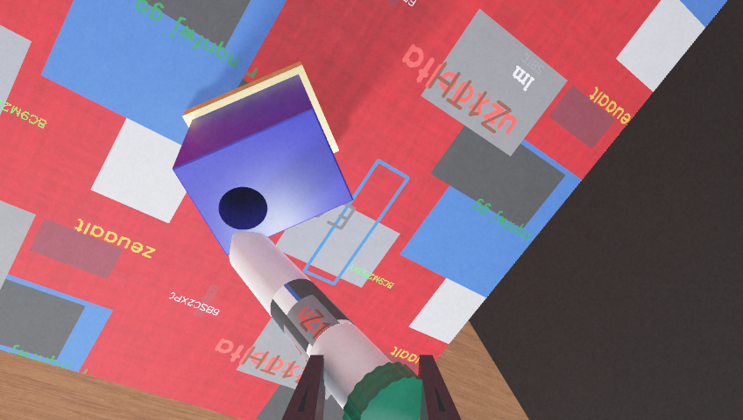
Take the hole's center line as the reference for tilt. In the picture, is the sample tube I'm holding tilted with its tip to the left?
Yes
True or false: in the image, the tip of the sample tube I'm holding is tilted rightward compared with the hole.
False
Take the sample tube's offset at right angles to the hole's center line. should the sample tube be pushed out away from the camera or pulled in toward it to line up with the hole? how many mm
pulled in toward the camera, 11.4 mm
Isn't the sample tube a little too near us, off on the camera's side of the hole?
No
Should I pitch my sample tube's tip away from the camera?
No.
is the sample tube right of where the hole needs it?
no
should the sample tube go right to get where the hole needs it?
yes
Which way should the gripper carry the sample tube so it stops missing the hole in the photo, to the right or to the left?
It should carry it to the right.
